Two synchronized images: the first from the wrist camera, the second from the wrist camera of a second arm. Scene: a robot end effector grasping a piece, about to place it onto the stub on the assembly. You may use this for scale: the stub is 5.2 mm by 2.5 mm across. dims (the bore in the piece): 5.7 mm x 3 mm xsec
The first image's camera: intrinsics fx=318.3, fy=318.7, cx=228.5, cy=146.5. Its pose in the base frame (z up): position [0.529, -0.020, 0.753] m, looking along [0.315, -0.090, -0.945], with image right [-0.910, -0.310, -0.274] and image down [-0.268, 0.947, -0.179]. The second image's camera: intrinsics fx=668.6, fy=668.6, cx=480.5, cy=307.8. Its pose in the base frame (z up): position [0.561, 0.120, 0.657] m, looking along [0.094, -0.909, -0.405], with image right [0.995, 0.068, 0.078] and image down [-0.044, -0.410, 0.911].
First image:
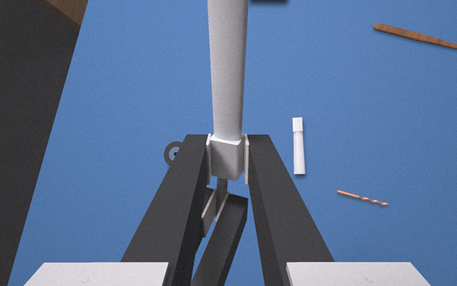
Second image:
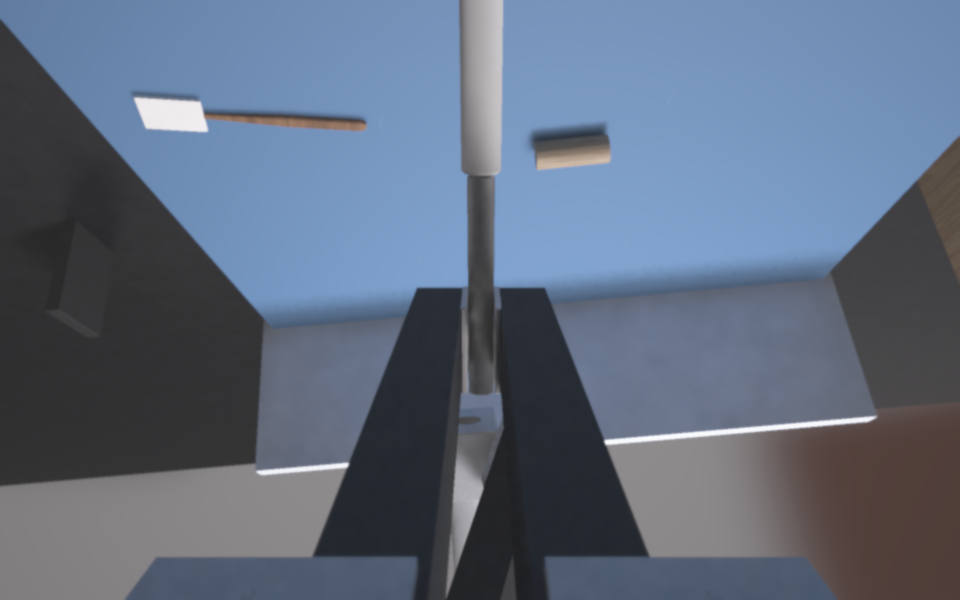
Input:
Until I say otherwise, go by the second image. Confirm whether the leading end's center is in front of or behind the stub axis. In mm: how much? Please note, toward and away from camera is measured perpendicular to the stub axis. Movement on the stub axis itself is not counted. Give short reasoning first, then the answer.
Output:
The second image: leading end at (468, 420), stub at (481, 393)
The first image: leading end at (227, 172), stub at (222, 177)
Let g be the gap along the axis, d the offset away from the second image's camera, and s the offset to the right in the second image
s ≈ -2.8 mm
In the second image it looks 5.7 mm out along the axis: 0.85 g - 0.53 d - 0.01 s = 5.7
In the first image it looks 2.4 mm out along the axis: 0.78 g + 0.6 d + 0.19 s = 2.4
Solving: g = 5.4 mm, d = -2.1 mm
So: 2.1 mm in front
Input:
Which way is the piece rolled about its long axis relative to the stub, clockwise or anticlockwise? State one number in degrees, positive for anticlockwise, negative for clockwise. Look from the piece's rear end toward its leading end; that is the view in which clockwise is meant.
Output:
-3
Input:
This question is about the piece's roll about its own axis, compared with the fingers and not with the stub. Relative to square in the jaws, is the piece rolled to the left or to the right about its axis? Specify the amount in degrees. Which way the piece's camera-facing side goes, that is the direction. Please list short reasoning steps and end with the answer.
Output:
Across its leading end, its midline runs from (439, 422) to (496, 418)
Square in the fingers, that would run from (441, 416) to (495, 424)
So it's rolled about 21° to the right
So: 21° right
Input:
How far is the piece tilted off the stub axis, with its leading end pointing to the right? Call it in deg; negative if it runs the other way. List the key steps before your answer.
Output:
Leading end at (468, 420)
20 mm back along its center line: (473, 492)
If it were straight, that would be at (468, 493)
The difference has a component of 5.2 px to the right
At about 4.37 px/mm, that's 5.2 / 4.37 = 1.2 mm
Its rear end leans asin(1.2 / 20) = 3° that way, so its leading end points to the left
So: -3
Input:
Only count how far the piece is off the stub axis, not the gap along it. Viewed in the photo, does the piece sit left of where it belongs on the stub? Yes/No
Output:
Yes
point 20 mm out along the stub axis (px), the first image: (224, 140)
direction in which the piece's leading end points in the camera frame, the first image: [0.00, 0.85, 0.53]
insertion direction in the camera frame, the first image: [-0.05, 0.83, 0.55]
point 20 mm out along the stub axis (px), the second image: (481, 468)
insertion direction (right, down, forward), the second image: [0.00, -0.91, -0.42]
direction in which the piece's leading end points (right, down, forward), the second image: [-0.06, -0.90, -0.43]
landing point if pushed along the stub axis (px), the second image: (467, 399)
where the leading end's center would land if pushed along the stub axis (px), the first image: (227, 182)
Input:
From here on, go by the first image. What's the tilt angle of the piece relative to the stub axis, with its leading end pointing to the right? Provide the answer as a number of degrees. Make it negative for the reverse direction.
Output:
+3
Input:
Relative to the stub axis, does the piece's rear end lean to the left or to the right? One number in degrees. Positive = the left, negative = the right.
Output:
+3
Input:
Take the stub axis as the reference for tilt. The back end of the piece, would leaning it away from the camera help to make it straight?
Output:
No
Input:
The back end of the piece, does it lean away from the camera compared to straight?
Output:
Yes
